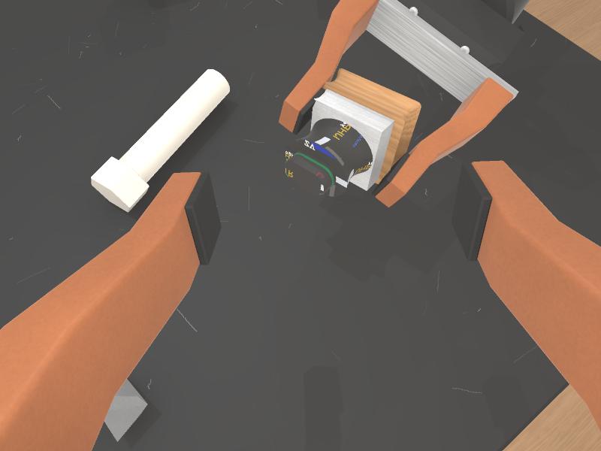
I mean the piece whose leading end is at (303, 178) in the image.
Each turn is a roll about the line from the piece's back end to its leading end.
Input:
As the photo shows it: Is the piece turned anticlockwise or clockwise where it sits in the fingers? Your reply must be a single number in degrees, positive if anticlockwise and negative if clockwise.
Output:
19.5
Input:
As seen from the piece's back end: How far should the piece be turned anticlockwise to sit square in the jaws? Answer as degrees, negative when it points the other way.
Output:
19.5
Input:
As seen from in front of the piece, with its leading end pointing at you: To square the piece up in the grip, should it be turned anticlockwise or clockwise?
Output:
Clockwise
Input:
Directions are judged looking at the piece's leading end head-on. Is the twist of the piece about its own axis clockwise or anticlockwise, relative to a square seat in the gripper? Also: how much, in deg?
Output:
Anticlockwise, 19.5 degrees
